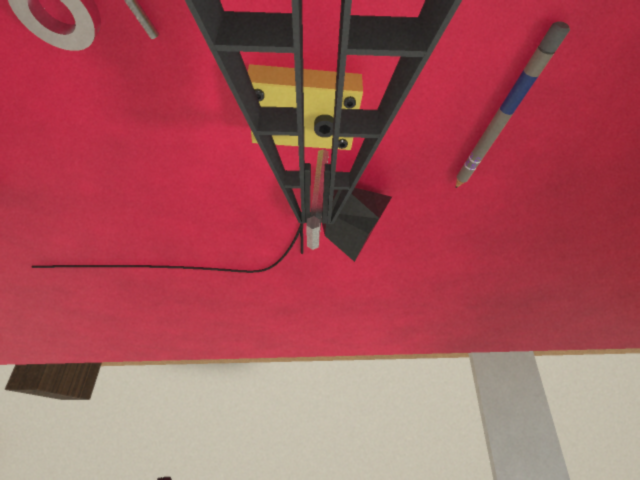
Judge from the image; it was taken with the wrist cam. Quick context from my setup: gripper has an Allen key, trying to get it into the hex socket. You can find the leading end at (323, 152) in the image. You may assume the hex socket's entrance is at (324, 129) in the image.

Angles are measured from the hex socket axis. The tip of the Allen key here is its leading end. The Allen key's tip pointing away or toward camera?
toward
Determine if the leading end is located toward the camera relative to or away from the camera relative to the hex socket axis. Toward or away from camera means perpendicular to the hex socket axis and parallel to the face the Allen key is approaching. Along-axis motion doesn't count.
away
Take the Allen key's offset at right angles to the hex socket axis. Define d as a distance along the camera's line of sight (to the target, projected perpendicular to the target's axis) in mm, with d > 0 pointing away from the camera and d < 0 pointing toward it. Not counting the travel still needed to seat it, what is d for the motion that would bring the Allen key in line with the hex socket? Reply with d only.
-6.7
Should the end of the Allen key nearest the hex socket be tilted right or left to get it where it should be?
left
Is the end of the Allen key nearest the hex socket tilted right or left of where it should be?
right
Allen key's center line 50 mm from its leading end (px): (313, 241)
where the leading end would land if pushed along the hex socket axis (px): (323, 139)
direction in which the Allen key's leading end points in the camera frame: [0.10, -0.90, 0.43]
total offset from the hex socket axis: 6.7 mm
